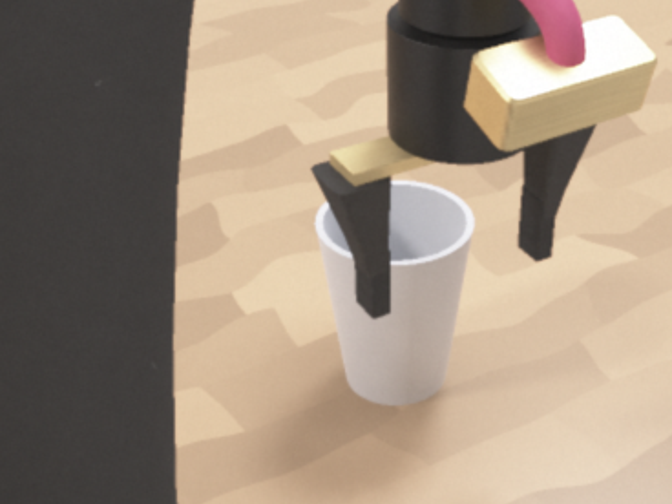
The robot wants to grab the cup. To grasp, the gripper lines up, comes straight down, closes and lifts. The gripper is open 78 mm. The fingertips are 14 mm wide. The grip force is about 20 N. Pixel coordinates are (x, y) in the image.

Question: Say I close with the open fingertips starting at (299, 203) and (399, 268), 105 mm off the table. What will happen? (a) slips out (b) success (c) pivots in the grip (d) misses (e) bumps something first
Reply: d
